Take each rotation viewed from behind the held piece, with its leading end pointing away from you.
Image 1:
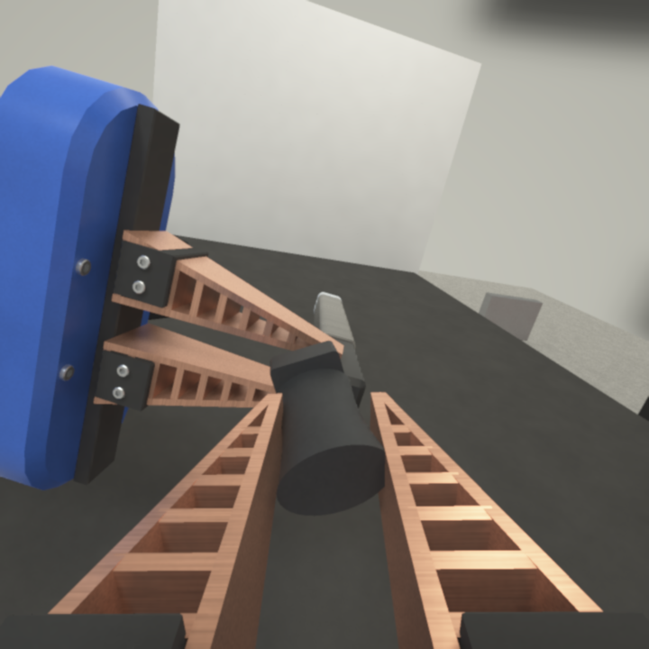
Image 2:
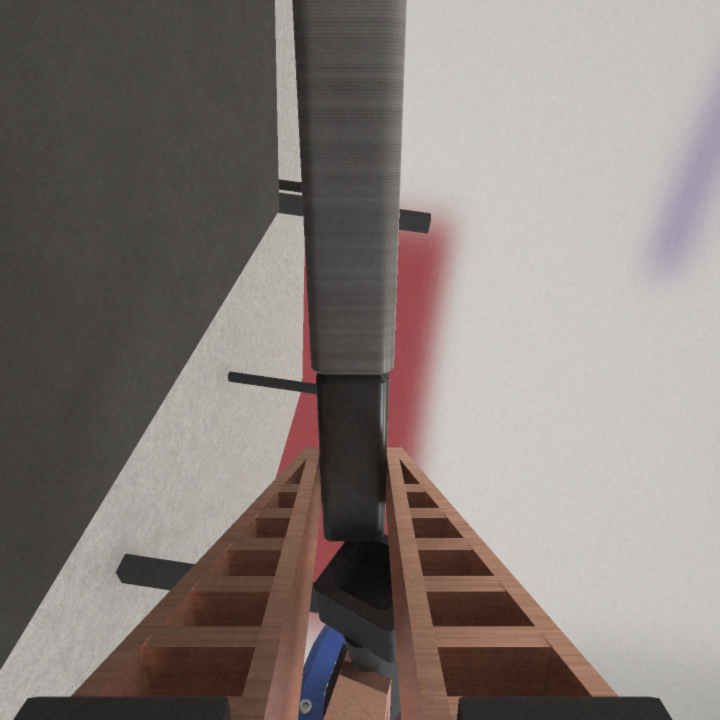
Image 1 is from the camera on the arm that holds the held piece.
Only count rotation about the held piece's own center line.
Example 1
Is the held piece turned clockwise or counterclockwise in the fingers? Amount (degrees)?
Counterclockwise, 14°
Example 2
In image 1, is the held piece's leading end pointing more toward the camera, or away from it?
Away
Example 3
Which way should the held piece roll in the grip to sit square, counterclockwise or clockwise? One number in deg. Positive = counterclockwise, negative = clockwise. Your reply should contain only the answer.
-14
